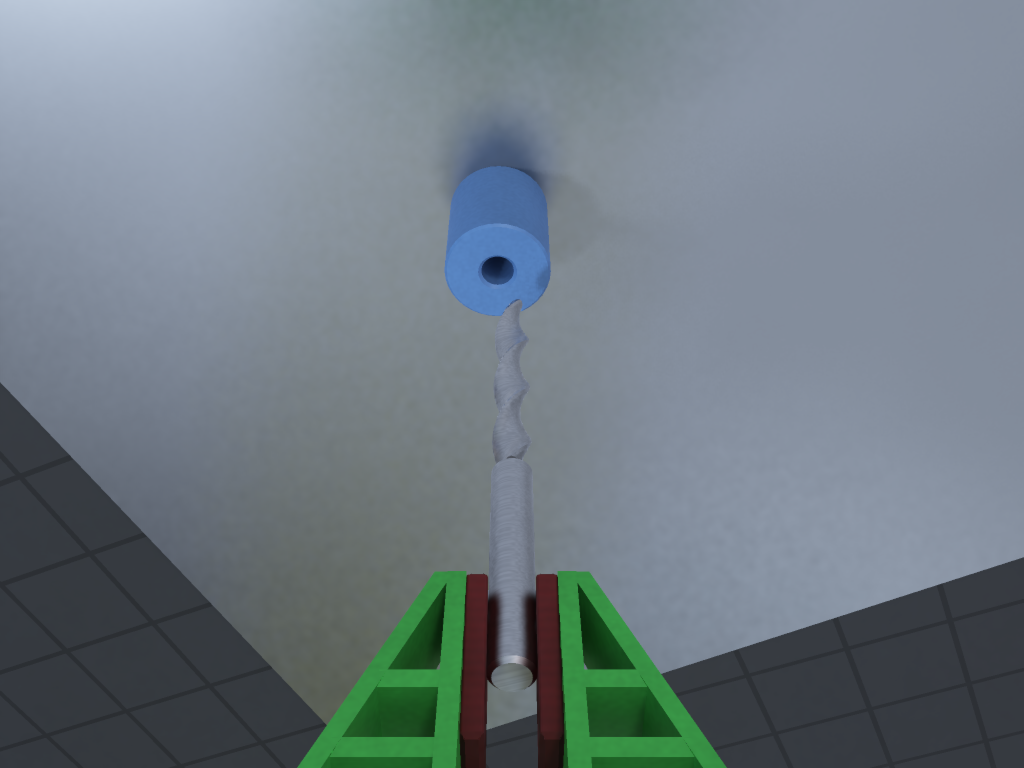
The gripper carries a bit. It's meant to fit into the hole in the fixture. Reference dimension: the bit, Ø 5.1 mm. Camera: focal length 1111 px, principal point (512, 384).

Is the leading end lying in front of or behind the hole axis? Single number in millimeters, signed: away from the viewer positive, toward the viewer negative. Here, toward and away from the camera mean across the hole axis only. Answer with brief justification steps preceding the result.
Leading end at (512, 311), hole at (497, 272)
Gap along the axis ≈ 12.5 mm
Pushed straight in, it lands at (512, 271)
Its miss has a component of 1.0 px toward the viewer
Scale that way ≈ 5.32 px/mm
Offset = 1.0 / 5.32 = 0.2 mm
Answer: -0.2
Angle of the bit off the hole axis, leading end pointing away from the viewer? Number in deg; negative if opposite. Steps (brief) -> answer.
If it were straight, the bit would be seen about 32° from end-on
It's seen about 29° from end-on
Its rear end leans 32 - 29 = 3° toward the viewer, so its leading end points away from the viewer
Answer: +3
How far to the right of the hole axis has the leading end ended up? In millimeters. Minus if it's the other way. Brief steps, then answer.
Leading end at (512, 311), hole at (497, 272)
Gap along the axis ≈ 12.5 mm
Pushed straight in, it lands at (512, 271)
Its miss has a component of 14.4 px to the right
Scale that way ≈ 6.1 px/mm
Offset = 14.4 / 6.1 = 2.4 mm
Answer: +2.4
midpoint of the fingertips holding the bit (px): (512, 601)
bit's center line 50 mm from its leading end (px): (511, 520)
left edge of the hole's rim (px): (481, 272)
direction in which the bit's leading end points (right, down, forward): [0.00, -0.54, 0.84]
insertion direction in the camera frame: [0.00, -0.58, 0.81]
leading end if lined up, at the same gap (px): (496, 312)
